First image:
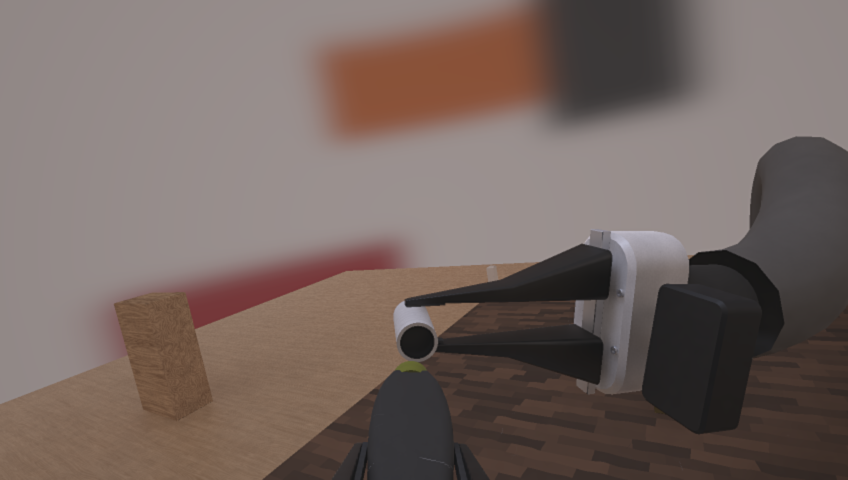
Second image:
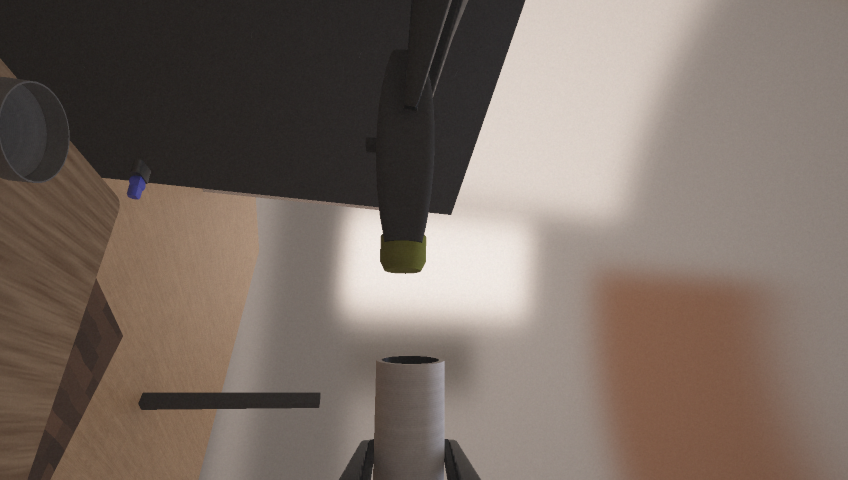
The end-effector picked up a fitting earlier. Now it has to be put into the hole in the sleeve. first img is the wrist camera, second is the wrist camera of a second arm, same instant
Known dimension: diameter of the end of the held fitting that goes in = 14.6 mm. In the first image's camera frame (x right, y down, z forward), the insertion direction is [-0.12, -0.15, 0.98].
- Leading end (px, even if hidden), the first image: (410, 374)
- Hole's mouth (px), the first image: (417, 342)
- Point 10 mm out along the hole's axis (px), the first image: (419, 351)
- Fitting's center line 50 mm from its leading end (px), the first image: (410, 457)
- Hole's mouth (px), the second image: (410, 359)
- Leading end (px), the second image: (402, 270)
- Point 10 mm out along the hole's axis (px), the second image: (410, 324)
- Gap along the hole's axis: 2.62 cm
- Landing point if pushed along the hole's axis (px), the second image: (401, 357)
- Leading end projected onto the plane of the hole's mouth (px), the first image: (406, 348)

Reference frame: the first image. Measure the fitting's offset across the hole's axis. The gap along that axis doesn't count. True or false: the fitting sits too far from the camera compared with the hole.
True

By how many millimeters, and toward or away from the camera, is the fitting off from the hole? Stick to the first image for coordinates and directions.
1.4 mm away from the camera.

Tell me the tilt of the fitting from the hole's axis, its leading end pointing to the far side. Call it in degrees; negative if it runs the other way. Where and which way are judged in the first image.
1

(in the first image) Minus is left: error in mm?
-5.9 mm

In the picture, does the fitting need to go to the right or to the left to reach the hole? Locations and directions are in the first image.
It needs to go to the right.

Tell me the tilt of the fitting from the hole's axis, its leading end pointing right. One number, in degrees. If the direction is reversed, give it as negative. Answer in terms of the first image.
5

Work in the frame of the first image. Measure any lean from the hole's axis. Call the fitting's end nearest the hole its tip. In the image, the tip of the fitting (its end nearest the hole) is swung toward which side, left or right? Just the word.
right
